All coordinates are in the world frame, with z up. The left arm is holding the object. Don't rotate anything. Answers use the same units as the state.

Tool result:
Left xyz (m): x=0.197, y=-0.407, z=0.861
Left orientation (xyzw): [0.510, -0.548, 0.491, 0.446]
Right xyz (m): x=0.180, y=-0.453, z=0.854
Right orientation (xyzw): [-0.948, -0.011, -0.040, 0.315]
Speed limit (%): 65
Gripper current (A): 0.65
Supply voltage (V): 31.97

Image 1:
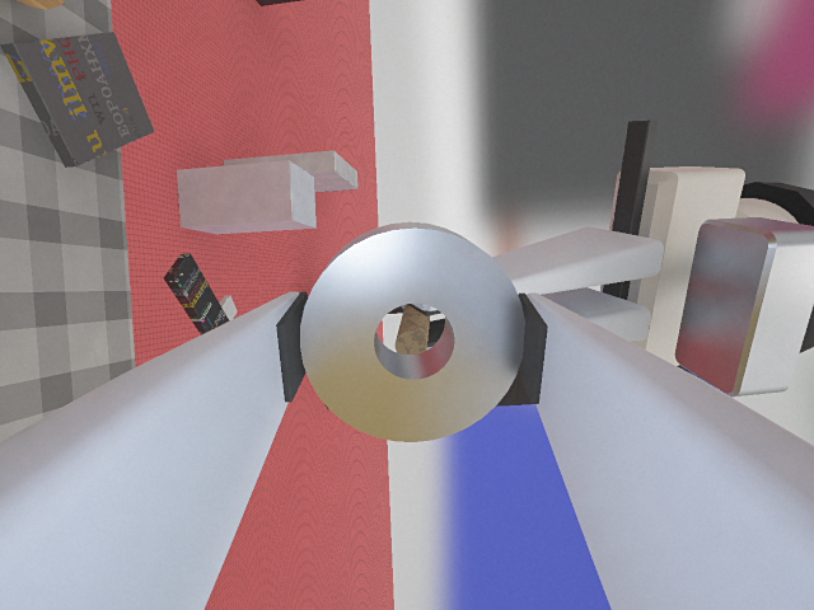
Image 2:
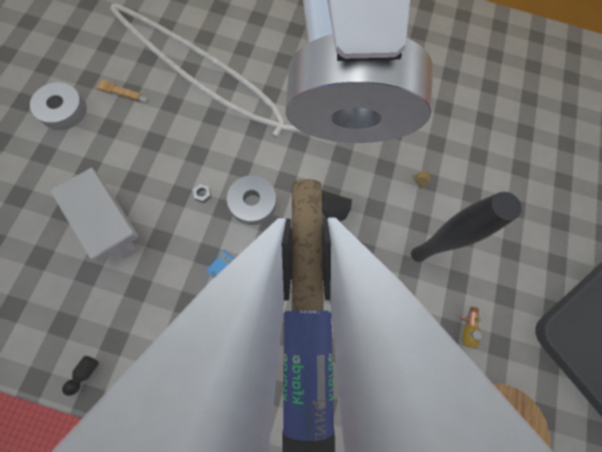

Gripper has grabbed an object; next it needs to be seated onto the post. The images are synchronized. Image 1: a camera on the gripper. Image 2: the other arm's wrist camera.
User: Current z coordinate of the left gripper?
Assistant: 0.861 m
